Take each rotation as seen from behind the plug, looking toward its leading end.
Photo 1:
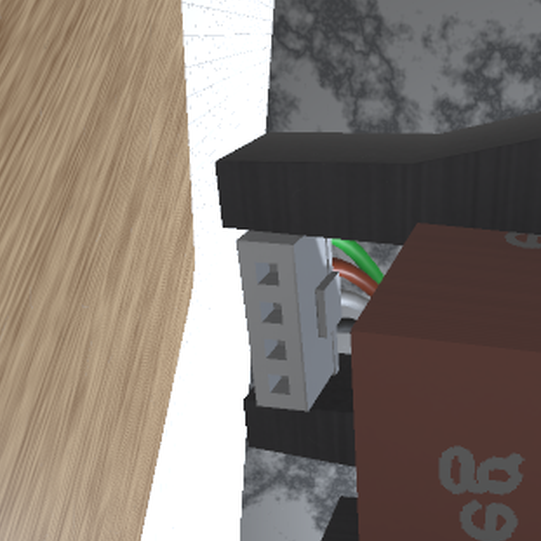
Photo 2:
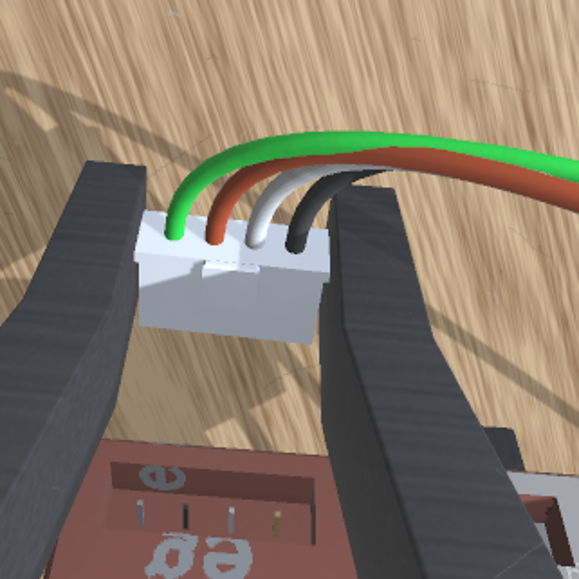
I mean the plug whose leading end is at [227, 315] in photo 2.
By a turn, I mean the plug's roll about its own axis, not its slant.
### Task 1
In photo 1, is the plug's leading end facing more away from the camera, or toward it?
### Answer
Toward
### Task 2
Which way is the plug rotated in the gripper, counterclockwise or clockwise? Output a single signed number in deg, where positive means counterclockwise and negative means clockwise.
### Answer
-1
